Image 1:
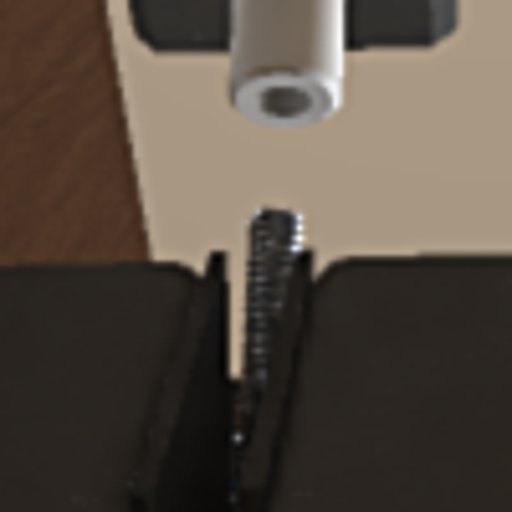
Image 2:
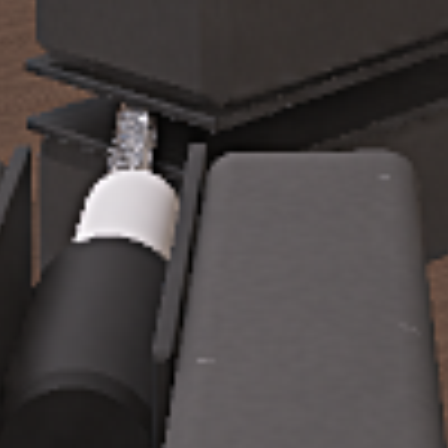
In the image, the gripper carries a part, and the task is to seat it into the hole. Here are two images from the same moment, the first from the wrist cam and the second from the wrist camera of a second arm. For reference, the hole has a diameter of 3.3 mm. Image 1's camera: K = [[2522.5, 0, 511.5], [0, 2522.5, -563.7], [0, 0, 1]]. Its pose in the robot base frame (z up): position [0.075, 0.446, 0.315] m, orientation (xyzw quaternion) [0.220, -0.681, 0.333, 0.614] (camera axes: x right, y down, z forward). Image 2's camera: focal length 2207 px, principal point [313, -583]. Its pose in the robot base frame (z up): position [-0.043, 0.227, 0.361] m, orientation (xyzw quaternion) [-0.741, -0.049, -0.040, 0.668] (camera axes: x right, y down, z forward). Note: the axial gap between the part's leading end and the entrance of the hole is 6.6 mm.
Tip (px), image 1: [275, 217]
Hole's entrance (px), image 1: [284, 101]
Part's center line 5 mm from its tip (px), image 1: [271, 304]
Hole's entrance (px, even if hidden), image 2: [133, 215]
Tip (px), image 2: [126, 183]
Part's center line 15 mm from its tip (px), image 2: [138, 112]
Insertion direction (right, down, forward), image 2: [-0.01, 0.01, -1.00]
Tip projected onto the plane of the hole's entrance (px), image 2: [116, 219]
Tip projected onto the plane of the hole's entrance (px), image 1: [281, 112]

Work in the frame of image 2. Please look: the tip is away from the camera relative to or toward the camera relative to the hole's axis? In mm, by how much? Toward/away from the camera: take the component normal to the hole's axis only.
Away, 0.5 mm

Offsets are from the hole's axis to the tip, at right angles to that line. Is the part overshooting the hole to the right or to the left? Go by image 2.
left

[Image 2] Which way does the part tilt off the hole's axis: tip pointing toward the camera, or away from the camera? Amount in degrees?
Toward, 0.4°

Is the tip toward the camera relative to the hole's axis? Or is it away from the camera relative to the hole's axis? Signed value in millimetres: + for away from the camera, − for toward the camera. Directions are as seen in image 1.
1.1

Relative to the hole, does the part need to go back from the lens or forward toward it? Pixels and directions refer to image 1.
Forward toward the lens, 1.1 mm.
